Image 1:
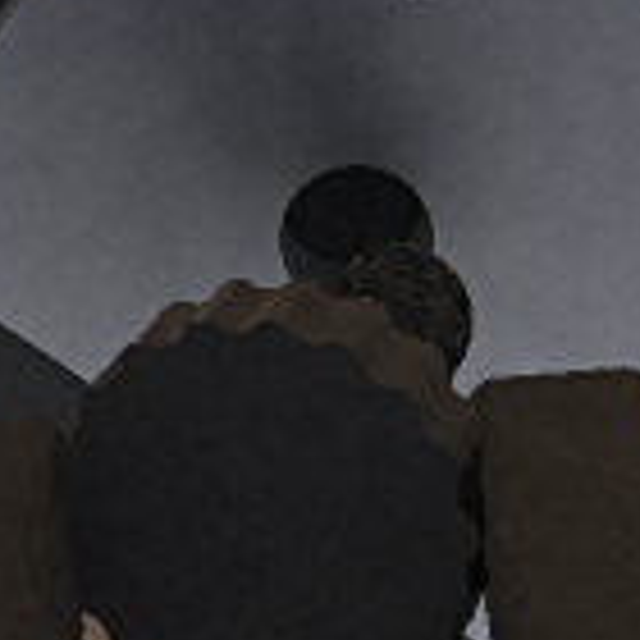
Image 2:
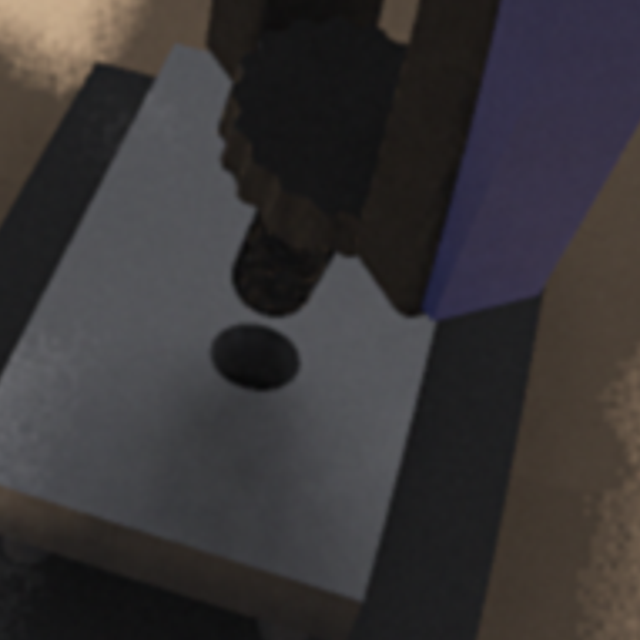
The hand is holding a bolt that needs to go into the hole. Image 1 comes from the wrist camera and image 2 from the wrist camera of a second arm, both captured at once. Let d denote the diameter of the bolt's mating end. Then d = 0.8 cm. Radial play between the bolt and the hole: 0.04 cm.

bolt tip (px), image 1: (403, 311)
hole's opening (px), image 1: (356, 239)
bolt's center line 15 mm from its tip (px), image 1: (332, 422)
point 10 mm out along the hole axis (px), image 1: (365, 309)
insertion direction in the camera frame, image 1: [0.02, -0.16, 0.99]
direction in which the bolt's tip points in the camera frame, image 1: [0.30, -0.13, 0.94]
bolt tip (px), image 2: (271, 282)
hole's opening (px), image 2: (255, 356)
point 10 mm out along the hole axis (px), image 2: (272, 282)
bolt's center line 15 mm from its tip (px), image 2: (312, 197)
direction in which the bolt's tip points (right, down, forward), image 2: [-0.10, 0.36, 0.93]
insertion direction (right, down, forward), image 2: [-0.05, 0.61, 0.79]
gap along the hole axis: 0.008 m
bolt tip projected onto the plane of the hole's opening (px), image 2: (258, 338)
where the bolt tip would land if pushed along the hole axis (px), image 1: (394, 258)
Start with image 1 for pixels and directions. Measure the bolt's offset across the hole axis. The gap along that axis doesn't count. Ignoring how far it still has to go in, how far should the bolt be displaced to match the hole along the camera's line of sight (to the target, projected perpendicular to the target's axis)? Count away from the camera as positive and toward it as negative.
-1 mm
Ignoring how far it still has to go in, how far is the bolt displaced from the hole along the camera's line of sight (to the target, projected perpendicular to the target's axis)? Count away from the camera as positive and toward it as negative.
+1 mm
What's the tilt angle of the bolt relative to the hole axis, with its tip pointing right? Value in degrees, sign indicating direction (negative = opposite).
16
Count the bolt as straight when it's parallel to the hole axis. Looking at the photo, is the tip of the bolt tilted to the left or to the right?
To the right.
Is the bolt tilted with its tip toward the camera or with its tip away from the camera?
It's tilted 4° with its tip away from the camera.
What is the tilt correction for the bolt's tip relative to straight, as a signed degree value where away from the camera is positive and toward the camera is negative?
-4°
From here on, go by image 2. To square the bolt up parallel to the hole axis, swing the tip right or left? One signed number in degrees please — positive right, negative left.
7
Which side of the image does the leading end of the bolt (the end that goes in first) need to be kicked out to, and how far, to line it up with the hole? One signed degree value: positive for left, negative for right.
-7°
